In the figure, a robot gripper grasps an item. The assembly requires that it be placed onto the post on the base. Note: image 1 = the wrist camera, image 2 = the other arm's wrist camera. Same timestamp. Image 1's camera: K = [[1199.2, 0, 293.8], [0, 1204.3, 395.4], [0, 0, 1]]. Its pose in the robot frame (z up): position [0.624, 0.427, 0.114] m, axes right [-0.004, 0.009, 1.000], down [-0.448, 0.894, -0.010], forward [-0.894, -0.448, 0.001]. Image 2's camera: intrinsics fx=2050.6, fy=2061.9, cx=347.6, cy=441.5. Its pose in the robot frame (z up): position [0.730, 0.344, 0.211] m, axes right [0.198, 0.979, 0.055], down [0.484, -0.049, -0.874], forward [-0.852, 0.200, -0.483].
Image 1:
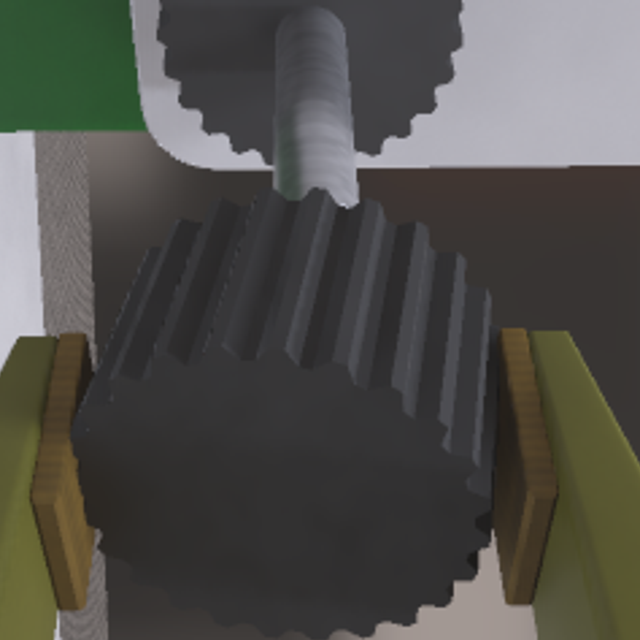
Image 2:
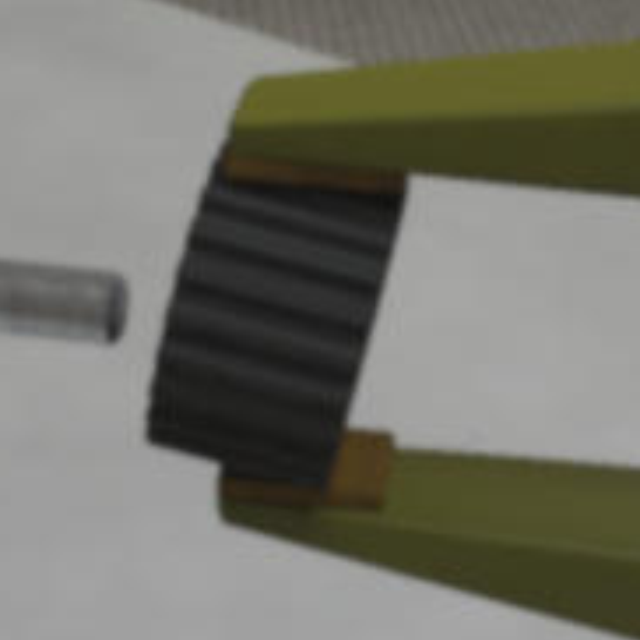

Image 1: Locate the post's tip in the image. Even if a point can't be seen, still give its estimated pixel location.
[317, 239]
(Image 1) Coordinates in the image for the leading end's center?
[312, 346]
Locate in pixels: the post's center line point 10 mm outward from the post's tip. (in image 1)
[320, 309]
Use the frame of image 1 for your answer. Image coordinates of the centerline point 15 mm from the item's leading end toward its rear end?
[284, 464]
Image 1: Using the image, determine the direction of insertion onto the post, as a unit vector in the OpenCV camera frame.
[-0.01, -0.69, 0.72]
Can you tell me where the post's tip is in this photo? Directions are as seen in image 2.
[122, 310]
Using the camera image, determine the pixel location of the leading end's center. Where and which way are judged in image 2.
[190, 289]
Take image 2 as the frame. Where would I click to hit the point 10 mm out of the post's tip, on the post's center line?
[214, 320]
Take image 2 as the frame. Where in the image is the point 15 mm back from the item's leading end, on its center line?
[321, 326]
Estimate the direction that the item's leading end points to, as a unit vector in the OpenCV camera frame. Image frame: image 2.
[-0.96, -0.27, 0.01]
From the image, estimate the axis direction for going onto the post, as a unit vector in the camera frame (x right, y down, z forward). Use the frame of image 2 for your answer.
[-0.99, -0.12, 0.10]
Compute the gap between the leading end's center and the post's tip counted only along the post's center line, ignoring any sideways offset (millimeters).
5.6 mm
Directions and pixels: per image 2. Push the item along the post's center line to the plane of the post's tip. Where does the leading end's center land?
[139, 284]
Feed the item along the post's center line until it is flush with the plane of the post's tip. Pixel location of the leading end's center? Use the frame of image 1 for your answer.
[311, 307]
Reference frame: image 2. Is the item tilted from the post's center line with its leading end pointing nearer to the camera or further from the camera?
nearer
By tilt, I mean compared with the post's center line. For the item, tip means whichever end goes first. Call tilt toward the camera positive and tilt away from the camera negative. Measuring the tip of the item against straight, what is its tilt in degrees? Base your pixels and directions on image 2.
+4°
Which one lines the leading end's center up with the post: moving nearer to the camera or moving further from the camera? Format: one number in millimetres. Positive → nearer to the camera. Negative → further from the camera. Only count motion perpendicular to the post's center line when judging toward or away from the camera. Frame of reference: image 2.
7.5
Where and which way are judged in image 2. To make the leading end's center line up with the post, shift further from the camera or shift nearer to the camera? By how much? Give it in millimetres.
nearer, 7.5 mm
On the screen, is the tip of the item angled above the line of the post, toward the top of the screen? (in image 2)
Yes
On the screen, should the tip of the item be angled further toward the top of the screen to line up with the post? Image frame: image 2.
No
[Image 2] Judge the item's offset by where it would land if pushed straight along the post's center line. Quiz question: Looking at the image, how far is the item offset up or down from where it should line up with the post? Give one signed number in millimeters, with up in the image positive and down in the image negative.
+3.0 mm
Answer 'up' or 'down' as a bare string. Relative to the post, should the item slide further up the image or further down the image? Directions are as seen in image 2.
down
